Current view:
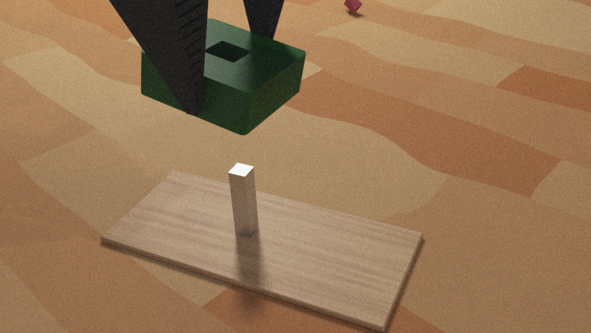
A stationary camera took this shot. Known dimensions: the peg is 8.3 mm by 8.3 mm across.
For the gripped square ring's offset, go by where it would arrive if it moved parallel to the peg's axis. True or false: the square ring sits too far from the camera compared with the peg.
False
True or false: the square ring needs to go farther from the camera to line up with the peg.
True
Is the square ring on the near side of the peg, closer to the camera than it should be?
Yes
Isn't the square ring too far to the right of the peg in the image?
No
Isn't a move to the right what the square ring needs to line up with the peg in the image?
Yes
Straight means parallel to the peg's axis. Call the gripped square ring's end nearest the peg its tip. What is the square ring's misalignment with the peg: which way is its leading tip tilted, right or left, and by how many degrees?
Left, 10.4 degrees
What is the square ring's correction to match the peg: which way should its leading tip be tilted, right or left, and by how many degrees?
Right, 10.4 degrees
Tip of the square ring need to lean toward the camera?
Yes
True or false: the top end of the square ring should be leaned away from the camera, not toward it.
True
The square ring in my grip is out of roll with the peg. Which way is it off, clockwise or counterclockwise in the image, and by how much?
Clockwise, by 1.8°.
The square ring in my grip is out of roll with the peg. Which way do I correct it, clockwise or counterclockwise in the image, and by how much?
Counterclockwise, by 1.8°.
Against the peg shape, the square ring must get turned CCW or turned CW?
CCW
